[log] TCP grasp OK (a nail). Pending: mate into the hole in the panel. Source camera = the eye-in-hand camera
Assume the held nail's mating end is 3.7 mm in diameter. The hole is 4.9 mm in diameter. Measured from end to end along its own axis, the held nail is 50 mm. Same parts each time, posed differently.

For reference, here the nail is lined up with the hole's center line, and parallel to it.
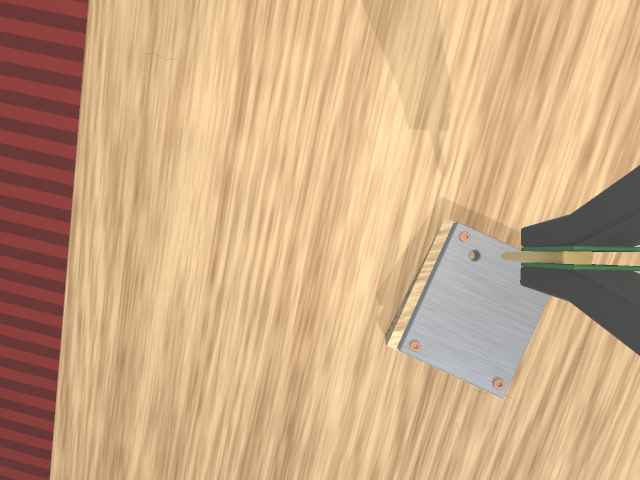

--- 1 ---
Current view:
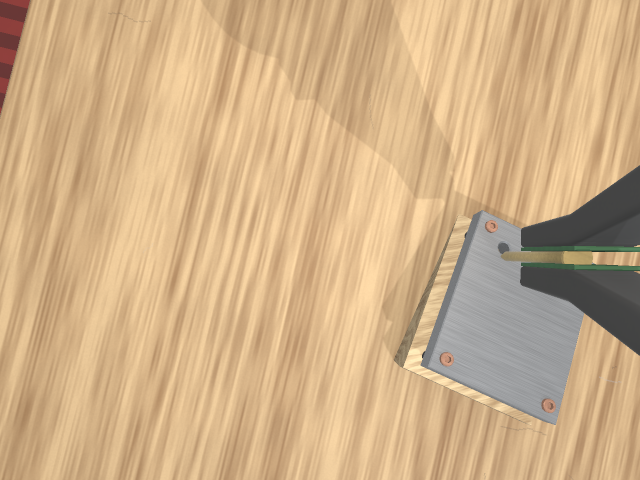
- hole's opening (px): (504, 248)
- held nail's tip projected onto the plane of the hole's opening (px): (500, 256)
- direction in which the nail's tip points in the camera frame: [0.02, 0.01, 1.00]
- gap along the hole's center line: 0 mm

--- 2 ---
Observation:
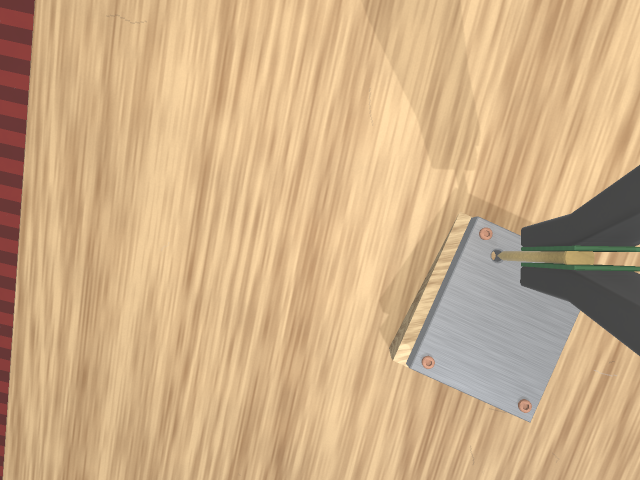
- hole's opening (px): (497, 255)
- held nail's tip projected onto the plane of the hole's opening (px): (496, 255)
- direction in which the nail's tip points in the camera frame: [-0.01, 0.00, 1.00]
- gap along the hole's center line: 1 mm
